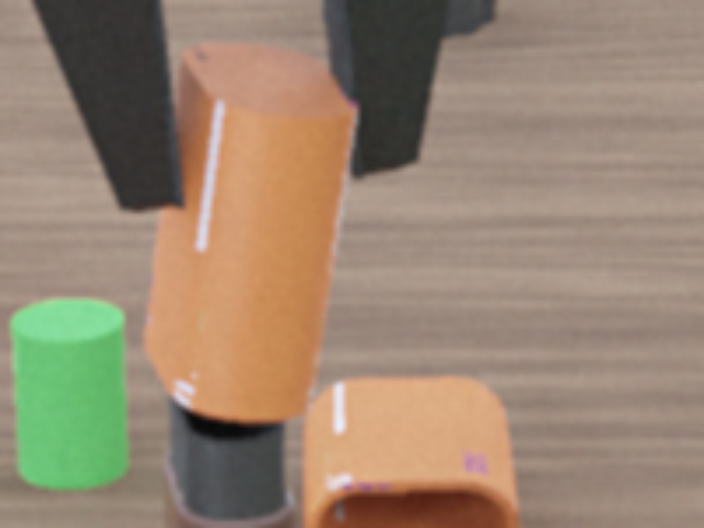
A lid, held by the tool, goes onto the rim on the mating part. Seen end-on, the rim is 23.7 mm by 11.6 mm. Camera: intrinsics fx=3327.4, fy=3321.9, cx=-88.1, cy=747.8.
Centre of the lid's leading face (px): (226, 375)
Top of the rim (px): (226, 404)
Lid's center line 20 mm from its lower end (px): (250, 206)
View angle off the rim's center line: 67°
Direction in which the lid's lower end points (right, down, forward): [-0.09, 0.88, 0.46]
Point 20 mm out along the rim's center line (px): (222, 238)
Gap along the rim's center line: 3.5 mm
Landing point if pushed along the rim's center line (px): (226, 404)
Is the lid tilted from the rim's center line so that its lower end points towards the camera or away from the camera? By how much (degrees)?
2° towards
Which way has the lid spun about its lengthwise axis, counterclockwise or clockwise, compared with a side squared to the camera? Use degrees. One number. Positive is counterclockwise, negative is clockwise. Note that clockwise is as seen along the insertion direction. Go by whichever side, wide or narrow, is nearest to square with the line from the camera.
16
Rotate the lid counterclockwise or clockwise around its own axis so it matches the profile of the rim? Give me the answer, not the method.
Clockwise
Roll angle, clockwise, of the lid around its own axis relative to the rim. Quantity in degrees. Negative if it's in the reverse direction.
-5
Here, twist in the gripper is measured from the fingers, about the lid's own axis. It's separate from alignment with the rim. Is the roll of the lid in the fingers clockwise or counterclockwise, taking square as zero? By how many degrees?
5° counterclockwise
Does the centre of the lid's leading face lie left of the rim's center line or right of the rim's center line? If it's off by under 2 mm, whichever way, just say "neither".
neither
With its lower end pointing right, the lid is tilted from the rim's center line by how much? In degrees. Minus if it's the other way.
-8
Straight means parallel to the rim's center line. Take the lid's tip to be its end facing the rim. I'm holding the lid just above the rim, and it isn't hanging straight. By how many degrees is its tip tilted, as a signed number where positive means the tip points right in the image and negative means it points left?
-8°
